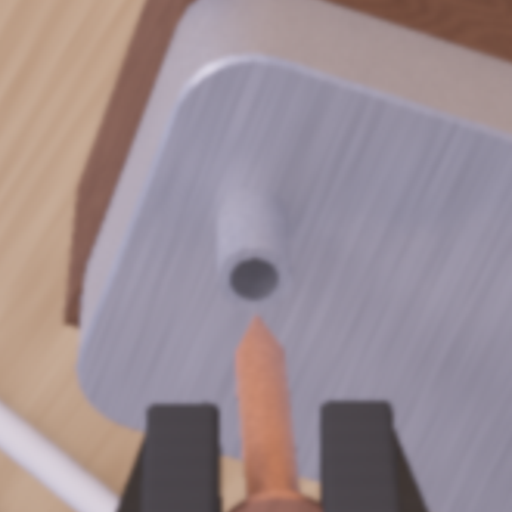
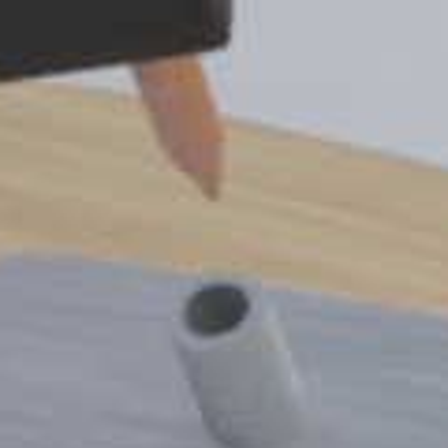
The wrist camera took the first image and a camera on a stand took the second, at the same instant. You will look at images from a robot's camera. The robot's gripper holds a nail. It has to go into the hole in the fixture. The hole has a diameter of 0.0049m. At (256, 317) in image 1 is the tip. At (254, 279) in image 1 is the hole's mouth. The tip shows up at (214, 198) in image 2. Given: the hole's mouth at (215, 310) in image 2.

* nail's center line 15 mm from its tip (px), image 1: (264, 407)
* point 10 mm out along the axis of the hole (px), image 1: (255, 335)
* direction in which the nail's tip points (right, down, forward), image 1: [-0.06, -0.56, 0.83]
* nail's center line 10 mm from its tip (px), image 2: (179, 104)
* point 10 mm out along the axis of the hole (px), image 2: (178, 218)
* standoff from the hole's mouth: 12 mm
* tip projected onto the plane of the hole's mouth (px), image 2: (256, 305)
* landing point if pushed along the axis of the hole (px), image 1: (254, 253)

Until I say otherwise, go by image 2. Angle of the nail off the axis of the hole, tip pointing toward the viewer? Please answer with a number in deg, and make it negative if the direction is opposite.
-2

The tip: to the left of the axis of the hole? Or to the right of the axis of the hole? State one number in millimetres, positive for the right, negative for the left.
3

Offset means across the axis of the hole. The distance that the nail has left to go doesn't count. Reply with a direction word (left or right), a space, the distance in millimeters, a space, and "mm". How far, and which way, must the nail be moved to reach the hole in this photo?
left 3 mm
